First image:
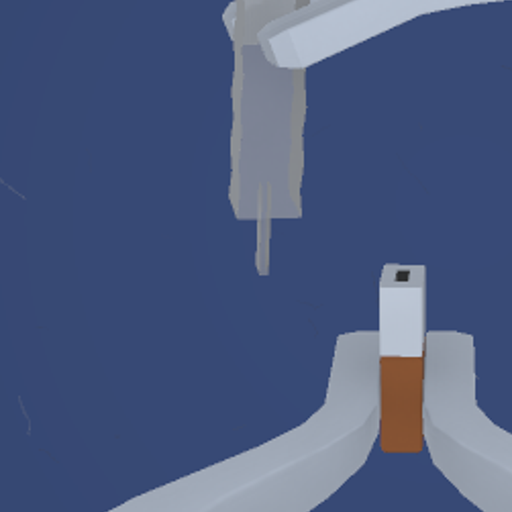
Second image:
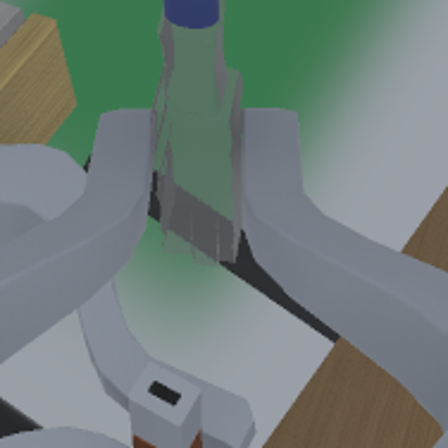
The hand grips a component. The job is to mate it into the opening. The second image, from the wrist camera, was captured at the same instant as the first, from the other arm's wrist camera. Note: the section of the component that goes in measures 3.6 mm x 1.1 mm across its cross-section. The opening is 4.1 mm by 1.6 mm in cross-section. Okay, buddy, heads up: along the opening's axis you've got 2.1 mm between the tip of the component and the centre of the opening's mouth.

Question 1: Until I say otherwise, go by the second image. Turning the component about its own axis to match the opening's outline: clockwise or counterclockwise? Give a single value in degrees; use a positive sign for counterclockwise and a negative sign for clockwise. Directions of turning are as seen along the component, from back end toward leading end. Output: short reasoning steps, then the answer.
Across its leading end, its midline runs from (193, 260) to (218, 264)
Matched to the opening, that would run from (195, 256) to (217, 268)
So it's rolled about 19° counterclockwise
Answer: -19
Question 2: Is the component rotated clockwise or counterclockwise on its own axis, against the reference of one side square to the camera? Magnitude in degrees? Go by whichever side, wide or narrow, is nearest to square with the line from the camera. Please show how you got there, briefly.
Across its leading end, its midline runs from (193, 260) to (218, 264)
Square to the camera, that would run from (193, 263) to (218, 261)
So it's rolled about 14° clockwise
Answer: 14 degrees clockwise
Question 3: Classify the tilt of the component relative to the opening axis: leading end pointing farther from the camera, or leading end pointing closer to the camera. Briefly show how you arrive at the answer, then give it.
Leading end at (206, 262)
50 mm back along its center line: (193, 37)
If it were straight, that would be at (203, 15)
The difference has a component of 20.4 px closer to the camera
At about 6.63 px/mm, that's 20.4 / 6.63 = 3.1 mm
Its back end leans asin(3.1 / 50) = 4° that way, so its leading end points farther from the camera
Answer: Farther
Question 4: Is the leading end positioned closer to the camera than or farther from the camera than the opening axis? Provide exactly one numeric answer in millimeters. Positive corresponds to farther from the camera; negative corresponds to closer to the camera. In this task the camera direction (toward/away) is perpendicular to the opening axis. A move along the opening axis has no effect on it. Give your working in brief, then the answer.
The second image: leading end at (206, 262), opening at (164, 393)
The first image: leading end at (262, 270), opening at (402, 275)
Let g be the gap along the axis, d the offset away from the second image's camera, and s the offset to the right in the second image
s ≈ 6.2 mm
In the second image it looks 16.1 mm out along the axis: 0.45 g + 0.89 d - 0.04 s = 16.1
In the first image it looks 1.0 mm out along the axis: 0.93 g - 0.18 d + 0.33 s = 1.0
Solving: g = 2.2 mm, d = 17.2 mm
Answer: 17.2
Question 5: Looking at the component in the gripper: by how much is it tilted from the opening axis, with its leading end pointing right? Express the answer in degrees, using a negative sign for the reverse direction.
1
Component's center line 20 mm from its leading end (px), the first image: (267, 119)
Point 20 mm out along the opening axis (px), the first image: (401, 129)
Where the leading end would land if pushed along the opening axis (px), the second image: (206, 270)
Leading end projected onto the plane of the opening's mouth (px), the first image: (262, 285)
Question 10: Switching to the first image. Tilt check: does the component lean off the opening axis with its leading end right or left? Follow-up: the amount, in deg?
4 degrees left
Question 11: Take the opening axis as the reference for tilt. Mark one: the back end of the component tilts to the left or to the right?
right
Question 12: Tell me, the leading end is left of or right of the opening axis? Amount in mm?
18.2 mm left
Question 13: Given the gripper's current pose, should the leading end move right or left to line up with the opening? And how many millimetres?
18.2 mm right
